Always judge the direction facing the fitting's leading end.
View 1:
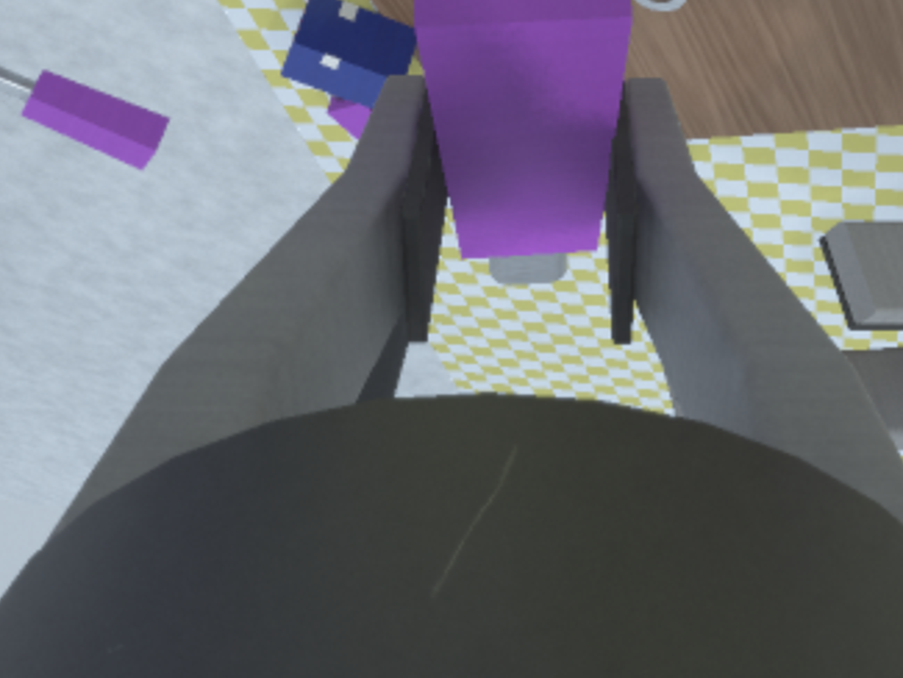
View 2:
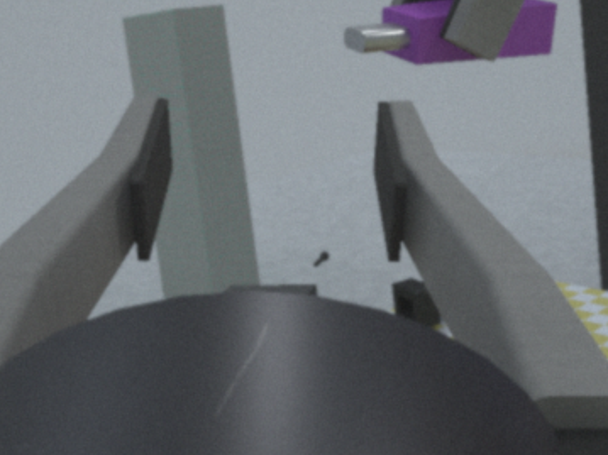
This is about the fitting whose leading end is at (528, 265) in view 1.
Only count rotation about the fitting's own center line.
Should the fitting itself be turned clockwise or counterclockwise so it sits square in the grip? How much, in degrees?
counterclockwise, 4°
